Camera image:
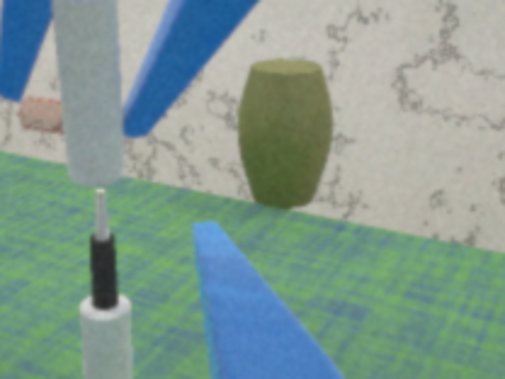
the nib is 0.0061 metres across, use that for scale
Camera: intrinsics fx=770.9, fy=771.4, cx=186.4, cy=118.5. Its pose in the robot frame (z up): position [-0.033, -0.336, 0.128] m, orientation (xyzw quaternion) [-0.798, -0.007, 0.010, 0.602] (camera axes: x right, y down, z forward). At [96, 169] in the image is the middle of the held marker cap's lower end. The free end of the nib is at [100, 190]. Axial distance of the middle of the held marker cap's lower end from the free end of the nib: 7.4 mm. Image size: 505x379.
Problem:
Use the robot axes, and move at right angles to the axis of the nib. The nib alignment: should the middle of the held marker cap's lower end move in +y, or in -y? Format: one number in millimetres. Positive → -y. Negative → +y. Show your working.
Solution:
Move right ≈ 0.7 mm, along [0.99, 0.15, 0.00]
Move away from the camera ≈ 7.3 mm, along [-0.15, 0.99, 0.00]
y: 0.7 × 0.15 + 7.3 × 0.99 = 7.3 mm
So: -7.3
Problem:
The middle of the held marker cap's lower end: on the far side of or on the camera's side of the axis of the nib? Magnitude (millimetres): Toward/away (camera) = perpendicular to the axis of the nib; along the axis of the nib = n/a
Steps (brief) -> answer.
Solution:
Lower end at [96, 169], nib at [100, 190]
Gap along the axis ≈ 7.4 mm
Pushed straight on, it lands at [97, 204]
Its miss has a component of 13.0 px towards the camera
Scale that way ≈ 1.78 px/mm
Offset = 13.0 / 1.78 = 7.3 mm
So: camera's side, 7.3 mm
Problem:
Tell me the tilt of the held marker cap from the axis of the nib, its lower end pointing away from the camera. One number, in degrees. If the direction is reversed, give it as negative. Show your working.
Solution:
If it were straight, the held marker cap would be seen about 70° from end-on
It's seen about 51° from end-on
Its back end leans 70 - 51 = 19° towards the camera, so its lower end points away from the camera
So: +19
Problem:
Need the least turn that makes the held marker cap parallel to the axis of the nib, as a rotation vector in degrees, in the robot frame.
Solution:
[-20, -2, 0]
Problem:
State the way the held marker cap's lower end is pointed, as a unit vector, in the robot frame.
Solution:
[-0.03, 0.34, -0.94]
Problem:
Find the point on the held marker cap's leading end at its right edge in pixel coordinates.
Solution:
[124, 168]
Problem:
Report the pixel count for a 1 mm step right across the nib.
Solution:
4.7
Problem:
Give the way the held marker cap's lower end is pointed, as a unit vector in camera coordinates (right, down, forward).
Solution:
[-0.01, 0.81, 0.58]
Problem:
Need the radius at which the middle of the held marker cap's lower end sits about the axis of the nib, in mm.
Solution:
7.4 mm
